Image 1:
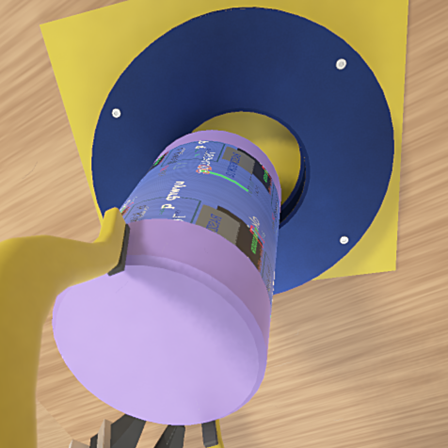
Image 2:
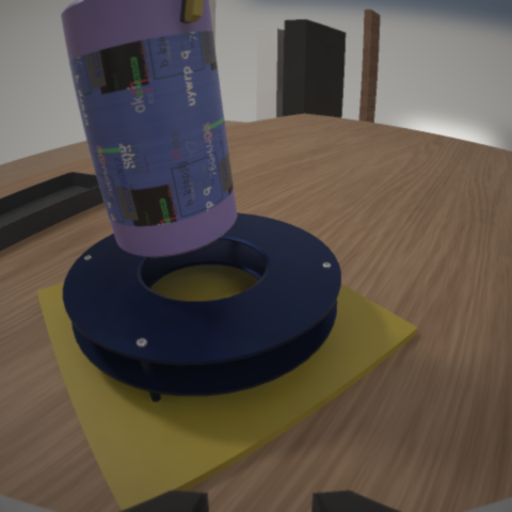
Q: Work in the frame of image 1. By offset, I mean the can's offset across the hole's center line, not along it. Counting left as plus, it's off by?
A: 12.6 mm
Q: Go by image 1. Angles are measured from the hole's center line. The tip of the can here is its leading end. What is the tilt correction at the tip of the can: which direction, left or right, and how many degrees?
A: Left, 8°
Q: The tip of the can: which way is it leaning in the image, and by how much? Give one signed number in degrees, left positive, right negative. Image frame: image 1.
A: -8°
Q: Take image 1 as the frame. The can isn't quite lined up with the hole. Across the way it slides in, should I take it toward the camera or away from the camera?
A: away
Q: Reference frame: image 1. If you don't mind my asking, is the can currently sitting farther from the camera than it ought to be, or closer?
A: closer
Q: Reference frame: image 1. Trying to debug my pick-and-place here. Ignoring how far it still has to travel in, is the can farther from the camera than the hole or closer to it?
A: Closer
